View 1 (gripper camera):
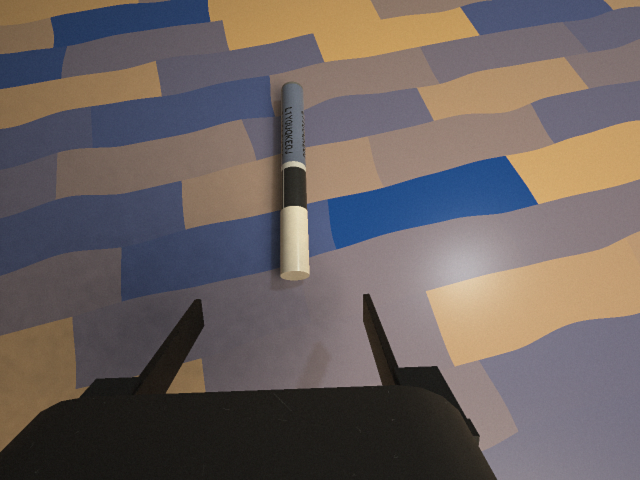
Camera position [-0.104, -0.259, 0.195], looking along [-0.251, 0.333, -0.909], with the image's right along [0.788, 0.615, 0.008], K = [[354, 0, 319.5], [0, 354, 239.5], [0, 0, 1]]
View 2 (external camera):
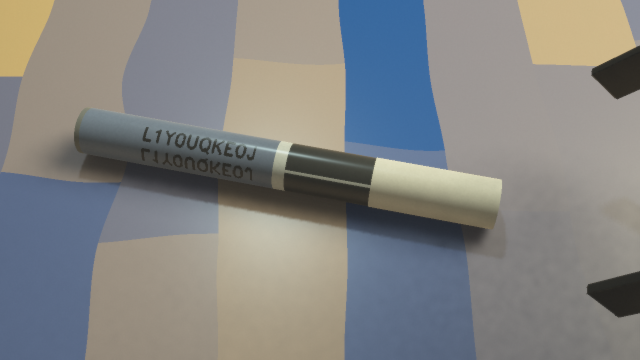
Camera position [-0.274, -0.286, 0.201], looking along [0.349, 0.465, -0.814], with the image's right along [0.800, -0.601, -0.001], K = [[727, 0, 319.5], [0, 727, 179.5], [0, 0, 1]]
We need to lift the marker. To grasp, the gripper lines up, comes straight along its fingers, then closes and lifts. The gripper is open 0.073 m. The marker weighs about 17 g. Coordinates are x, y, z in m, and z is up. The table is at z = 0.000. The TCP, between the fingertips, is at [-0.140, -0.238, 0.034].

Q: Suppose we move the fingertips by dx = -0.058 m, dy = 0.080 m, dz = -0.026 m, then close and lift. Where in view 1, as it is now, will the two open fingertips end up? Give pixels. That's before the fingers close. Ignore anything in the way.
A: [242, 168] and [355, 165]

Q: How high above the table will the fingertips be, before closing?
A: 0.008 m

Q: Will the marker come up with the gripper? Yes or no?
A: Yes
